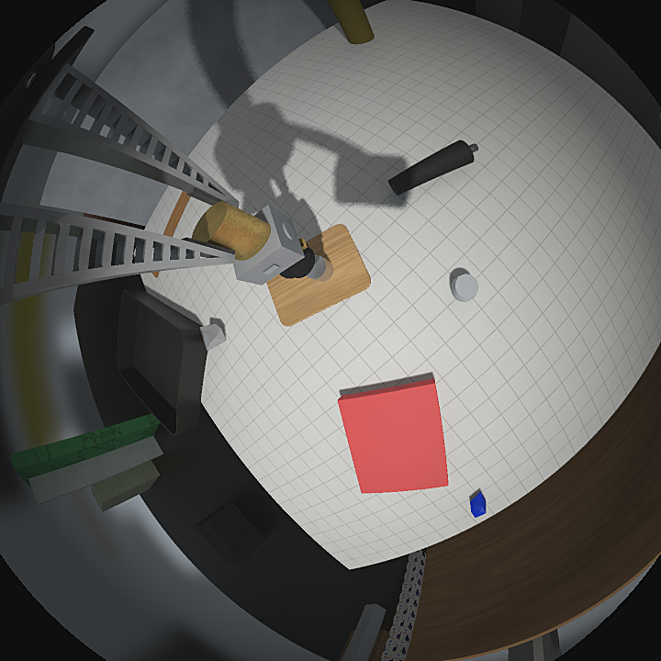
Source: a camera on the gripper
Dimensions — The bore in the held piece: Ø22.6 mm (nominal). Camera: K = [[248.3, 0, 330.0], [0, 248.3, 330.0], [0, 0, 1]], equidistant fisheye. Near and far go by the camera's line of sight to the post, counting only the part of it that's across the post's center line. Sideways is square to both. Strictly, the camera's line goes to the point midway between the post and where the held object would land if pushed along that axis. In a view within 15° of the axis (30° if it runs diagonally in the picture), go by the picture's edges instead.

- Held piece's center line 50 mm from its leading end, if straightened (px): [260, 245]
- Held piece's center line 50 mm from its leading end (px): [254, 242]
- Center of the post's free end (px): [314, 266]
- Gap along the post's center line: 25 mm
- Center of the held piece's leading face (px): [300, 261]
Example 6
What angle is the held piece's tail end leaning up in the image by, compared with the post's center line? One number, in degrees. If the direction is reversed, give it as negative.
0
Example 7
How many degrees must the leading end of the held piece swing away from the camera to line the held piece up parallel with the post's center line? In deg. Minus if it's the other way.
7
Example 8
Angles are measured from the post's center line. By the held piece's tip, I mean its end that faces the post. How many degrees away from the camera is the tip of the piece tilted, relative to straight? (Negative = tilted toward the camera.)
-7°
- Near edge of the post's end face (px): [324, 271]
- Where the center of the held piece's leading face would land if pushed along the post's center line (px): [314, 267]
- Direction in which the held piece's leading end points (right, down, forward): [0.46, 0.01, 0.89]
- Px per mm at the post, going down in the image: 1.2
